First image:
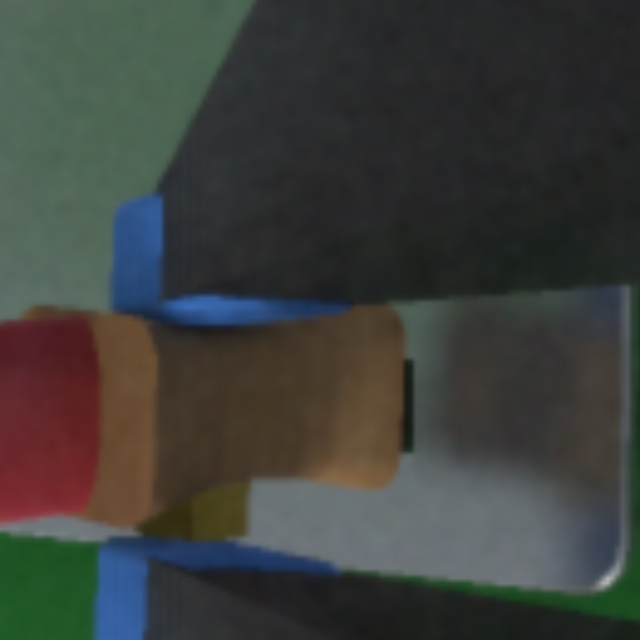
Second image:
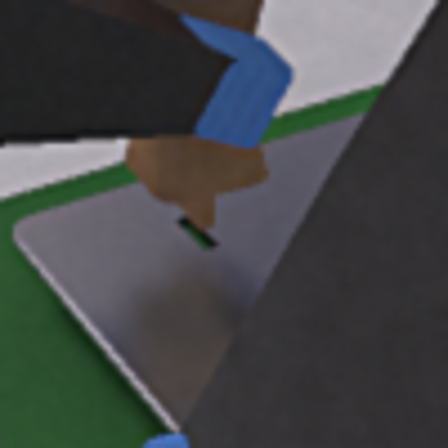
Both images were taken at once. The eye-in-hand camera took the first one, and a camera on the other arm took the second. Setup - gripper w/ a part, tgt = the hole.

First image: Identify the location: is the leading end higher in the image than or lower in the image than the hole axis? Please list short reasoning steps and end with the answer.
Leading end at (385, 382), hole at (403, 405)
Gap along the axis ≈ 4.1 mm
Pushed straight in, it lands at (417, 382)
Its miss has a component of 23.2 px up in the image
Scale that way ≈ 12.28 px/mm
Offset = 23.2 / 12.28 = 1.9 mm
Answer: Higher
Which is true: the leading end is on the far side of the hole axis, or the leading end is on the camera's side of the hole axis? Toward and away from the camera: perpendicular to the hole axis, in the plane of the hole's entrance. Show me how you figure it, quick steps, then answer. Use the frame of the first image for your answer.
The first image: leading end at (385, 382), hole at (403, 405)
The second image: leading end at (195, 216), hole at (196, 232)
Let g be the gap along the axis, d the offset away from the first image's camera, and s the offset downward in the first image
s ≈ -1.9 mm
In the first image it looks 1.3 mm out along the axis: 0.62 g + 0.78 d + 0.01 s = 1.3
In the second image it looks -0.3 mm across the axis (right is positive): 0.85 d - 0.53 s = -0.3
Solving: g = 4.1 mm, d = -1.5 mm
Answer: Camera's side
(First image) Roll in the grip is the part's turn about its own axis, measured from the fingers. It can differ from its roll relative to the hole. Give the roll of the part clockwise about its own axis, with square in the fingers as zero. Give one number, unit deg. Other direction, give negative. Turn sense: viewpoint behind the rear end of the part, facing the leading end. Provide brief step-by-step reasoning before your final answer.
Across its leading end, its midline runs from (383, 428) to (387, 337)
Square in the fingers, that would run from (387, 428) to (384, 336)
So it's rolled about 5° clockwise
Answer: 5
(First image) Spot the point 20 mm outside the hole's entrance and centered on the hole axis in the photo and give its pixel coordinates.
(235, 410)
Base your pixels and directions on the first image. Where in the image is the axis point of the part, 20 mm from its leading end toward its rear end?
(211, 401)
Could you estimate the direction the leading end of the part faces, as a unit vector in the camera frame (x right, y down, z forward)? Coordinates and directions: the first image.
[0.77, -0.08, 0.63]
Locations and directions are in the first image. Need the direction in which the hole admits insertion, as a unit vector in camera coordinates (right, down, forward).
[0.77, -0.02, 0.64]
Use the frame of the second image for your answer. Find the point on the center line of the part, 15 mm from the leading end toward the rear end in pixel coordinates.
(195, 106)
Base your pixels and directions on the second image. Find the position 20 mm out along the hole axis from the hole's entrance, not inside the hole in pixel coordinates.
(201, 92)
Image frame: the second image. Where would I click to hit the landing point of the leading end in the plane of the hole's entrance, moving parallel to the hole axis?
(194, 243)
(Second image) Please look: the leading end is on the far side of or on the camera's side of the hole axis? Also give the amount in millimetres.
2.4 mm to the camera's side
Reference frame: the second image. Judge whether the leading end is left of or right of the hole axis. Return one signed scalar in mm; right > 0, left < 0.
-0.3
